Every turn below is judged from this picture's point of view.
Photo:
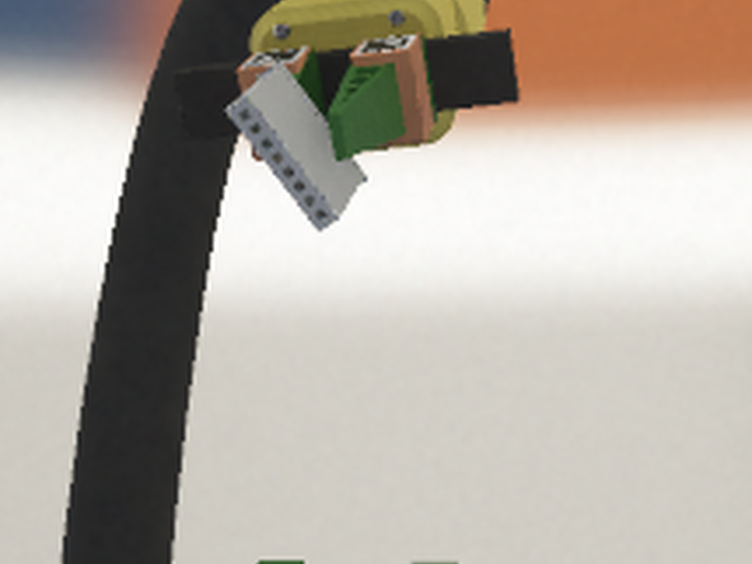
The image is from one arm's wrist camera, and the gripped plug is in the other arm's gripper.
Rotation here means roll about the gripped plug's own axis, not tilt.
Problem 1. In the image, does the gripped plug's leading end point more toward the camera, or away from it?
toward
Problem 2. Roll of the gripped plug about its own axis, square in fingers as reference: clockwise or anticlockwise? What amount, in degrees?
28° anticlockwise
